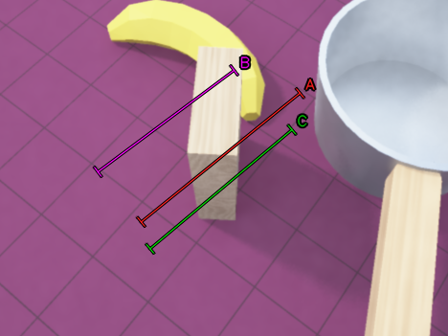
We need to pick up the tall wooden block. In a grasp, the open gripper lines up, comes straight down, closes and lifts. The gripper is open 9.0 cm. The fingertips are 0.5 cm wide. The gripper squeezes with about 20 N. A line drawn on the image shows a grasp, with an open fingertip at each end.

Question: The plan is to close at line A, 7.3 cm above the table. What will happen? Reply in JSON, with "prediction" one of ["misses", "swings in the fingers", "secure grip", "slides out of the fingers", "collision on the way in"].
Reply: {"prediction": "slides out of the fingers"}
